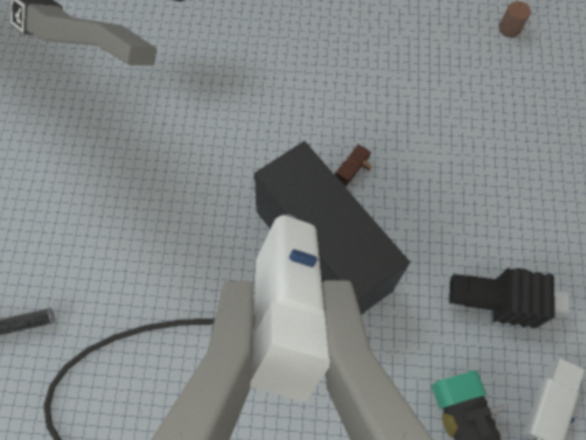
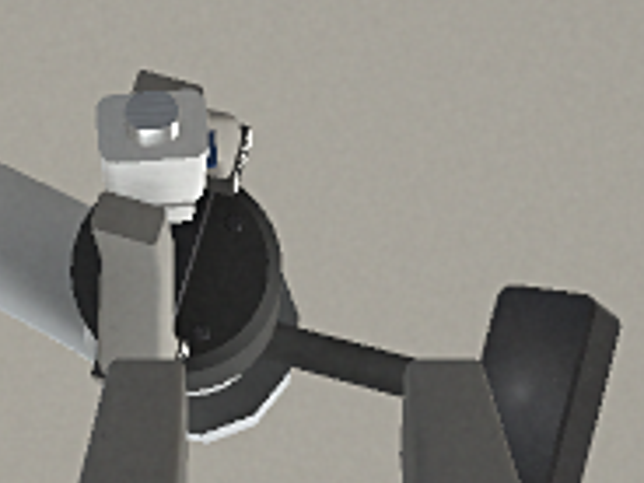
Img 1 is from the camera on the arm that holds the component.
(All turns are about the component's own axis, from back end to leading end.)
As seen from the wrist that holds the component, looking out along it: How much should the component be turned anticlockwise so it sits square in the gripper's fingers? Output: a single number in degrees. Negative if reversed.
+21.7
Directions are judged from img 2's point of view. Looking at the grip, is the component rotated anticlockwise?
Yes
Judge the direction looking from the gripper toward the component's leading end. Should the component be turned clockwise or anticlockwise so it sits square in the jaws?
Anticlockwise
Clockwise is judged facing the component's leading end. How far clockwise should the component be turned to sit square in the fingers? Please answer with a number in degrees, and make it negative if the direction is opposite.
+21.7
